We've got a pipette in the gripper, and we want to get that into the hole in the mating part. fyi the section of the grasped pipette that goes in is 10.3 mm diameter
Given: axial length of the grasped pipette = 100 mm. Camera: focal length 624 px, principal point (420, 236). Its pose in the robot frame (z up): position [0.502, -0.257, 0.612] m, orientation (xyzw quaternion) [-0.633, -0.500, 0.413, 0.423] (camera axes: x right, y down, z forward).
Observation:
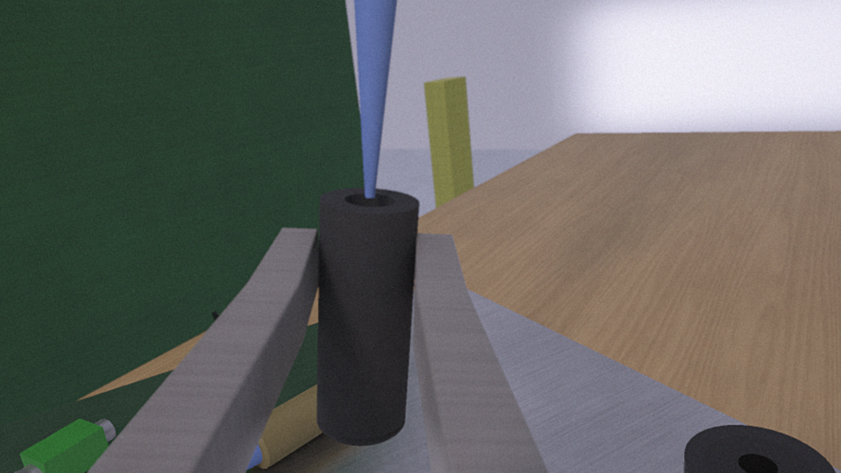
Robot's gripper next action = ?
It's lined up and straight, so slide it straight in.
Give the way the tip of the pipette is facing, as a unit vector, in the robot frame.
[0.00, -0.15, -0.99]
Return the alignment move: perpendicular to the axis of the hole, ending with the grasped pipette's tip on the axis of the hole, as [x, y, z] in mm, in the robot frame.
[0.0, 0.0, 0.0]
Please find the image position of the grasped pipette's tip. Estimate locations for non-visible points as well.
(370, 196)
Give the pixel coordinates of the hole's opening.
(369, 199)
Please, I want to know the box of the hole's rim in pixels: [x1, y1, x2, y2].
[344, 193, 395, 206]
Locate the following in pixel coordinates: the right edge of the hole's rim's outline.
(395, 201)
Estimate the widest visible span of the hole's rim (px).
51
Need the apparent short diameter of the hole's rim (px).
13
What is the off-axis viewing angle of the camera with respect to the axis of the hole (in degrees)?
74.9
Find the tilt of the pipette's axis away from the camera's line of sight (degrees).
77.1
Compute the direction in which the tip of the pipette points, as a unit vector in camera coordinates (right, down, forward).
[-0.05, 0.96, 0.28]
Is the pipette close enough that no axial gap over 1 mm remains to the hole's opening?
Yes
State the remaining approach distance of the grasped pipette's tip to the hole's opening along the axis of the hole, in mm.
0.7 mm
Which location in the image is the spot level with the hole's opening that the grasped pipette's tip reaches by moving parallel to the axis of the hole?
(369, 200)
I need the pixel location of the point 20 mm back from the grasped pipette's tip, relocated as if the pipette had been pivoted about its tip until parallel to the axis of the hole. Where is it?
(373, 100)
